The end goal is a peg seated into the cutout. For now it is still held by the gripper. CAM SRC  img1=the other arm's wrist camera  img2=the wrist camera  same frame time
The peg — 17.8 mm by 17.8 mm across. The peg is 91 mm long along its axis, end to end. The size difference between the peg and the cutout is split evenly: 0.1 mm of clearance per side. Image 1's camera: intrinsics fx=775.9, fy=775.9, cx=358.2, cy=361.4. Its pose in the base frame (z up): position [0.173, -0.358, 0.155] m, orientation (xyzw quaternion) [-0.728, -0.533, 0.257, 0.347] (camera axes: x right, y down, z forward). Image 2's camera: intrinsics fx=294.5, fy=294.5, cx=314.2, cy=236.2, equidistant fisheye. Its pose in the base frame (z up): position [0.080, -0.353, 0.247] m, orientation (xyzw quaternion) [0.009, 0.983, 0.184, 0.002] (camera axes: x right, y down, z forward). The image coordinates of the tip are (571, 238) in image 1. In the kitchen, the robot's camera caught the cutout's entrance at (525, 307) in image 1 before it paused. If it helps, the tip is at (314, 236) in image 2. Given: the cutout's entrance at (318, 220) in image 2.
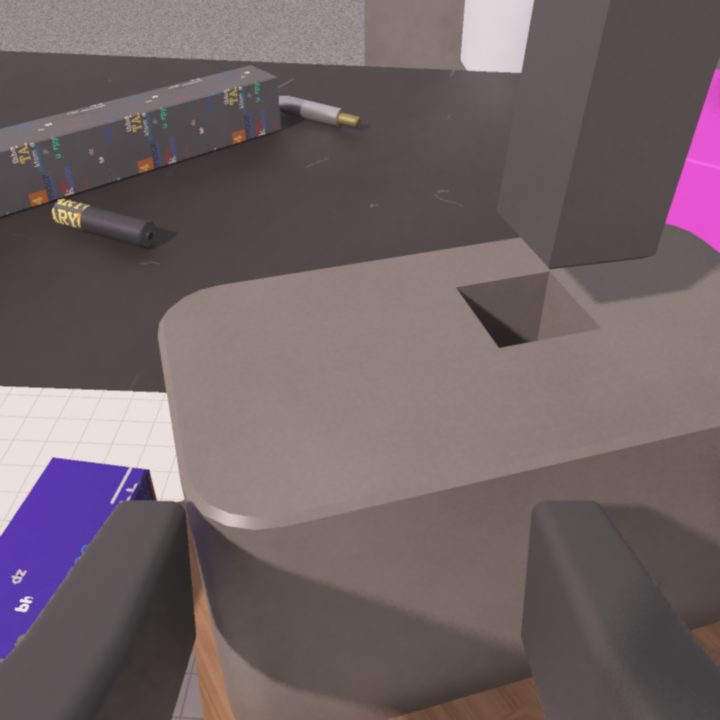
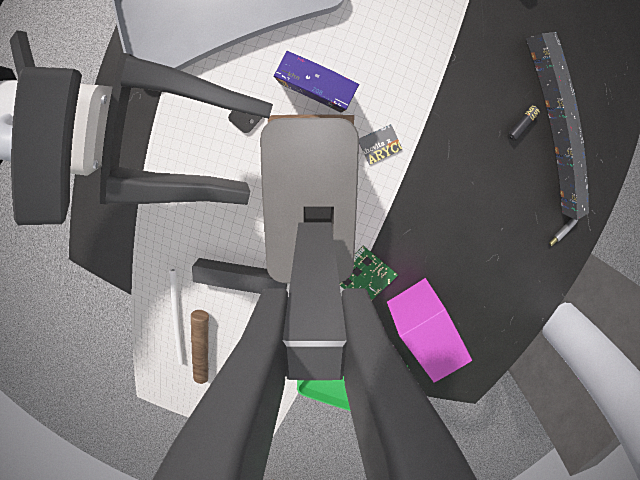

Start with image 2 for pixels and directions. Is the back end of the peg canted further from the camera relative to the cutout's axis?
Yes

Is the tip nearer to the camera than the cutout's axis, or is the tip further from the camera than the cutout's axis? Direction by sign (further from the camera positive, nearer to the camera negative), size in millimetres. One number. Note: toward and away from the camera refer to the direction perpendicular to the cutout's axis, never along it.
+5

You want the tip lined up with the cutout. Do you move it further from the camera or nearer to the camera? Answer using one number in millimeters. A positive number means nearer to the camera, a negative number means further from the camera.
+5

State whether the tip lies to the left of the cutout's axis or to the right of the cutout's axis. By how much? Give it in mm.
2 mm left

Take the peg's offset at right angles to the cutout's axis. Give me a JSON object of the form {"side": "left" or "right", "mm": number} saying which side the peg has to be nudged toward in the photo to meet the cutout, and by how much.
{"side": "right", "mm": 2}
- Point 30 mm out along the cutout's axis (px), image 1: (553, 135)
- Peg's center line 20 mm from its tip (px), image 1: (602, 112)
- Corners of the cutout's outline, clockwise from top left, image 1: (455, 287), (549, 271), (601, 328), (498, 348)
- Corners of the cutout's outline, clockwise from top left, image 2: (303, 206), (334, 206), (333, 235), (303, 235)
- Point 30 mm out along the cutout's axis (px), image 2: (319, 239)
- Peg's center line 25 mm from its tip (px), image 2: (314, 258)
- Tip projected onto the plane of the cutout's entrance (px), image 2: (314, 228)
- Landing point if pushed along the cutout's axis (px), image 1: (557, 309)

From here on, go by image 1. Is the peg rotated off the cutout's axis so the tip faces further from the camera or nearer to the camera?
Nearer

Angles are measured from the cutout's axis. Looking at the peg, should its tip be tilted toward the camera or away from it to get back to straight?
away
